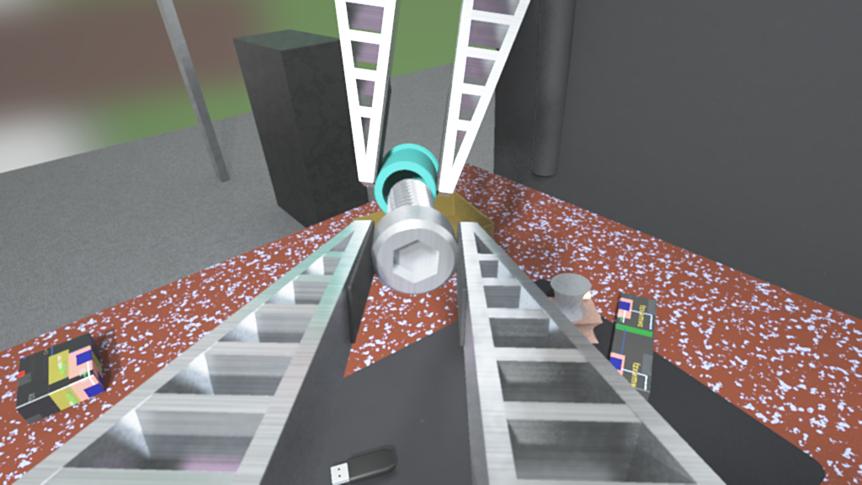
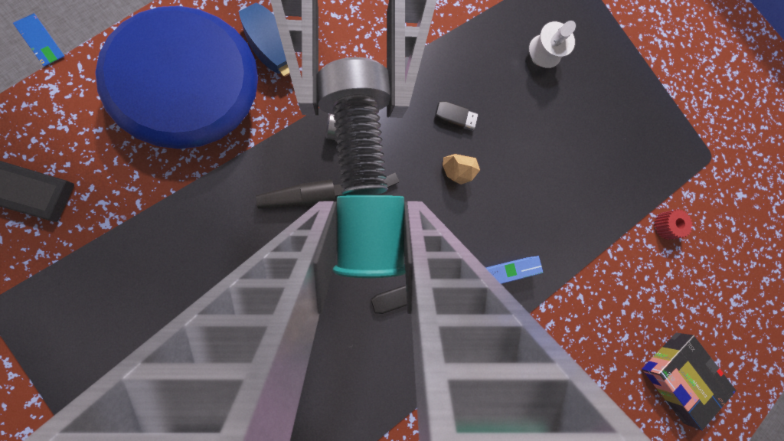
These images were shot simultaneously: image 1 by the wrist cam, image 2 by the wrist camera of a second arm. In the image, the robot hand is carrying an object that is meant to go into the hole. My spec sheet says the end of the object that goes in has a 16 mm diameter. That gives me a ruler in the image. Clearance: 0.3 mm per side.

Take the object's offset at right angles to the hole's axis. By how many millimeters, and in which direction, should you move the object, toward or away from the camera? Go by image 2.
2 mm toward the camera

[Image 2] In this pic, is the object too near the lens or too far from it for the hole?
Too far

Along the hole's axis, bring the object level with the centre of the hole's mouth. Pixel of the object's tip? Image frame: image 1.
(410, 197)

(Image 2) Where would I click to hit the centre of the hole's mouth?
(370, 196)

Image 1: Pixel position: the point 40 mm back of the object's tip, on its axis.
(415, 258)

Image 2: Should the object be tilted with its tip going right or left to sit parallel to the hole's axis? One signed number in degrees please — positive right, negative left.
-6

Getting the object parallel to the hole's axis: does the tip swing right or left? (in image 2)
left

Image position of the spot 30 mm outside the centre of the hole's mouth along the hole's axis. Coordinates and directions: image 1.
(397, 222)

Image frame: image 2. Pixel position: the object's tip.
(364, 192)

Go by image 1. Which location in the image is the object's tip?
(410, 198)

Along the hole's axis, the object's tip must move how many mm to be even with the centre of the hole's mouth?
1 mm

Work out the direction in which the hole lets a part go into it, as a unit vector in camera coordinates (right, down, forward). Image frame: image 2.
[0.00, 1.00, 0.02]

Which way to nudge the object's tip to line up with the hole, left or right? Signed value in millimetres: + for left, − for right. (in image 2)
-2

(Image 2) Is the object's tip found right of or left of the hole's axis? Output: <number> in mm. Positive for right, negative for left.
-2

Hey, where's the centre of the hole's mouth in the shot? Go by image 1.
(405, 192)

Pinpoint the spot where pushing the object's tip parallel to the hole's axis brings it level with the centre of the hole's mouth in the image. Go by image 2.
(364, 196)

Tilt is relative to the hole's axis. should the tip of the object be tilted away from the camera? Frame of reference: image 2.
yes

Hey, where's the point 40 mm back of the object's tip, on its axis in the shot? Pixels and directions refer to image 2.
(352, 77)

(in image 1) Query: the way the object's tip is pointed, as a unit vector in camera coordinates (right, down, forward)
[-0.08, -0.51, 0.86]

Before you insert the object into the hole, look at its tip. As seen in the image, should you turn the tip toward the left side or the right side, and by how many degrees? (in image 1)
The right side, 7 degrees

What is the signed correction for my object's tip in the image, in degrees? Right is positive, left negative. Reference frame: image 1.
7°

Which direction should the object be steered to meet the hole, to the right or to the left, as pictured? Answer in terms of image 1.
It should be steered to the left.

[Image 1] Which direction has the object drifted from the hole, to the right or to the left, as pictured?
It has drifted to the right.
